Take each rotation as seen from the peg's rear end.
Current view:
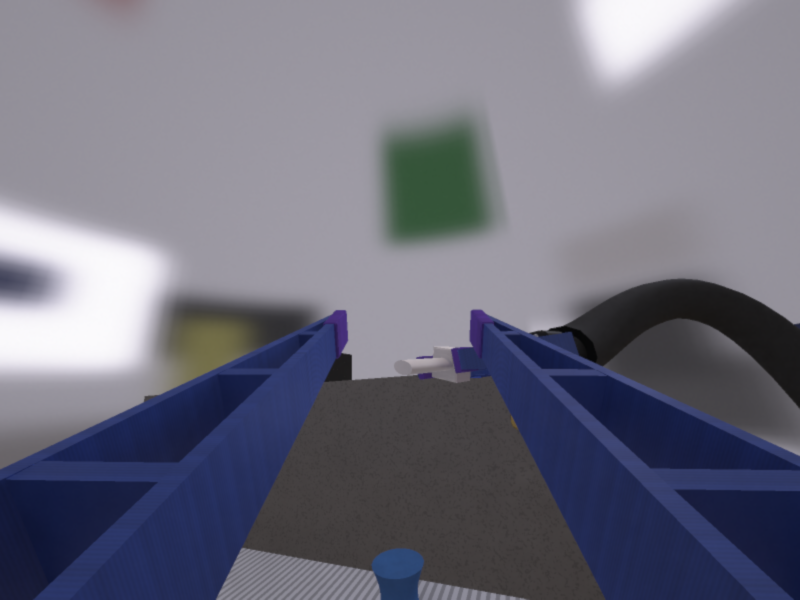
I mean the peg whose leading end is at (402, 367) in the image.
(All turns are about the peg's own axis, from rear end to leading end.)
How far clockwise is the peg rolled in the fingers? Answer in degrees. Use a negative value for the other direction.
-18

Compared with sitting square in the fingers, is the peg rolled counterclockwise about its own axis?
Yes
